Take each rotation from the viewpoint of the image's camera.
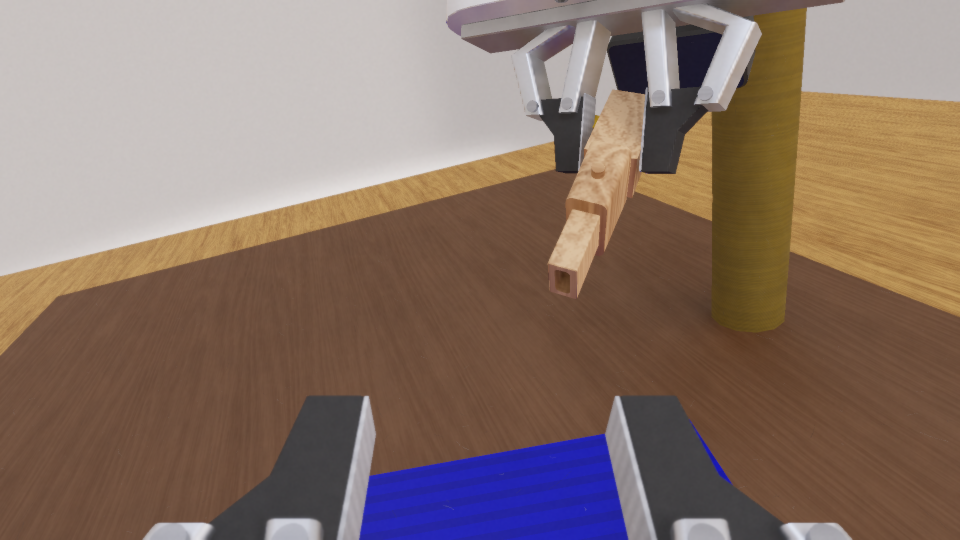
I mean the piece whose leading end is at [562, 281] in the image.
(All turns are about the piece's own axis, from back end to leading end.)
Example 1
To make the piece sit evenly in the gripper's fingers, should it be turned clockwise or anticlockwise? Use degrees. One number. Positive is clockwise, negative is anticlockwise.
-16
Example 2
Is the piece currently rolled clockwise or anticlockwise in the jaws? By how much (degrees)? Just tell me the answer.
16° clockwise
